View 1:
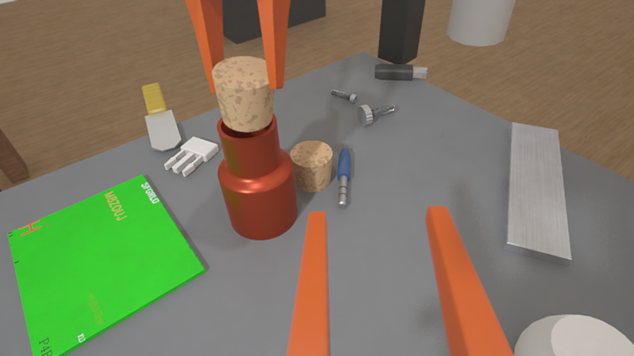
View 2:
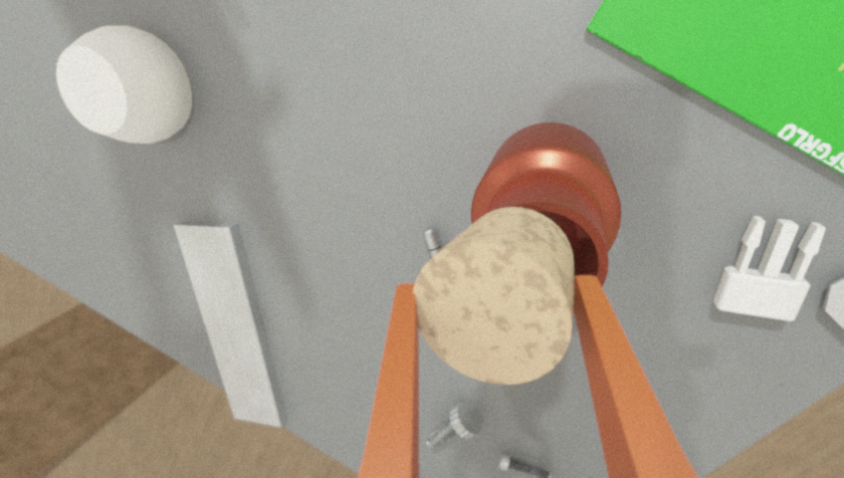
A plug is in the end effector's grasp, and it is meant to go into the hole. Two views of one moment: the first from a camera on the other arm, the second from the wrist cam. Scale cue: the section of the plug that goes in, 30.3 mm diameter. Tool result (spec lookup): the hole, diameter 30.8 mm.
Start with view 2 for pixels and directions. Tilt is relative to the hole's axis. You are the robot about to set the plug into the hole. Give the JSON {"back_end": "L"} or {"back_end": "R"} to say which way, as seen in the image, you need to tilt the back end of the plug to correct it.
{"back_end": "R"}

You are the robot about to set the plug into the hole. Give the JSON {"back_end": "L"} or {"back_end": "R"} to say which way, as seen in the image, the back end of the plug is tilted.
{"back_end": "L"}

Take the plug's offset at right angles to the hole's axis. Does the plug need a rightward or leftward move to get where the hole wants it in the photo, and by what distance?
Rightward, 5.8 mm

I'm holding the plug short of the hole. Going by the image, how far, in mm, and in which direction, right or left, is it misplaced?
5.8 mm, left

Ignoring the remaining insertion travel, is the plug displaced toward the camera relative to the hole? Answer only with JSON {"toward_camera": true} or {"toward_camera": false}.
{"toward_camera": true}

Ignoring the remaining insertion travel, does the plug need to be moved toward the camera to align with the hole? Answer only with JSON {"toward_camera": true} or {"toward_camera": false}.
{"toward_camera": false}
